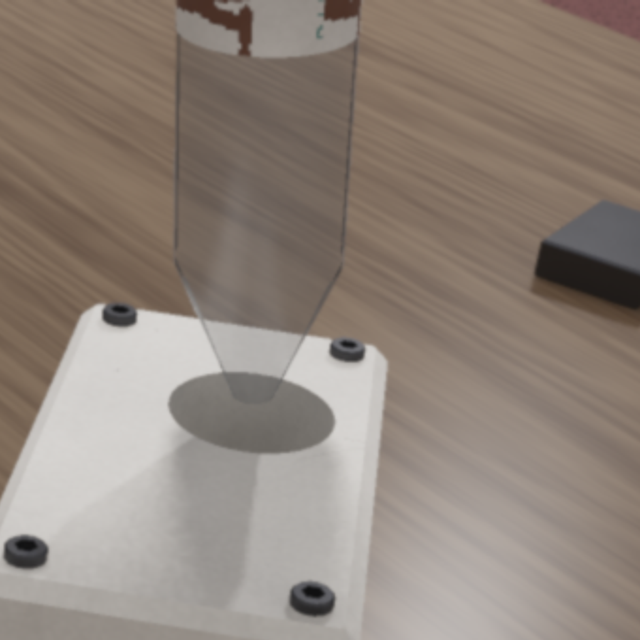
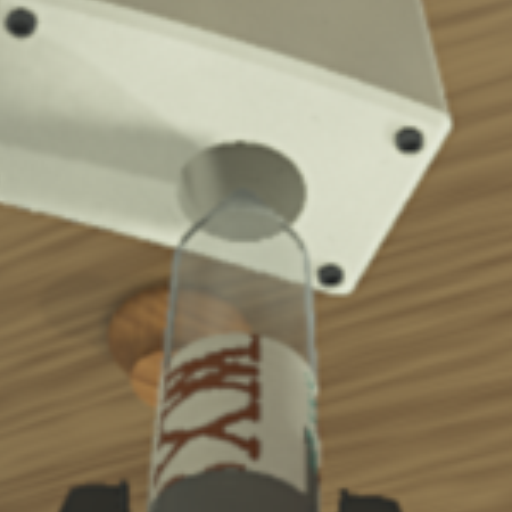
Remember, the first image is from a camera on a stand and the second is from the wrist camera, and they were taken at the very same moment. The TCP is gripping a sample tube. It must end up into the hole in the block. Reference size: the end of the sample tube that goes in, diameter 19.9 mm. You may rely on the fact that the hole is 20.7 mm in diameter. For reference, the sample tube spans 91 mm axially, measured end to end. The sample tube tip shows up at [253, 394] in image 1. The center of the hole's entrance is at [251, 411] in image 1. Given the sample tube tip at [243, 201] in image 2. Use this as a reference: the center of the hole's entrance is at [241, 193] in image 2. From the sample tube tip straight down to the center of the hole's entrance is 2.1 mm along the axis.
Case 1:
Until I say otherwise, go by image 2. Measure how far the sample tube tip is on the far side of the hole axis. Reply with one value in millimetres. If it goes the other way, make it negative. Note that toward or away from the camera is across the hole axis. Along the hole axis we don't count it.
0.0
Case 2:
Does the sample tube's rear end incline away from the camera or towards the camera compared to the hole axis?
towards
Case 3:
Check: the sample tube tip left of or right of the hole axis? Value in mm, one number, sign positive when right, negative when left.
0.3
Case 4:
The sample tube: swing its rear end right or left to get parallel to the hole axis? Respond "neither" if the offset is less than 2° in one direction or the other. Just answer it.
neither
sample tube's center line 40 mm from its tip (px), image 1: [265, 73]
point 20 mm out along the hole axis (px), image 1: [272, 260]
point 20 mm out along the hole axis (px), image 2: [239, 276]
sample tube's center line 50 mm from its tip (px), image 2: [237, 419]
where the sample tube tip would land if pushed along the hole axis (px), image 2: [243, 193]
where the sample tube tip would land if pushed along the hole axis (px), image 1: [251, 410]
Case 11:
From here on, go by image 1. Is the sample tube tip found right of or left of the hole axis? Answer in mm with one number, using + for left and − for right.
0.1
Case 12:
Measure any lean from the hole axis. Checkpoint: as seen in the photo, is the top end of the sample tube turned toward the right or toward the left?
left
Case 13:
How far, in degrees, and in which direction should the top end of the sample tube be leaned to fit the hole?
5.0° to the right
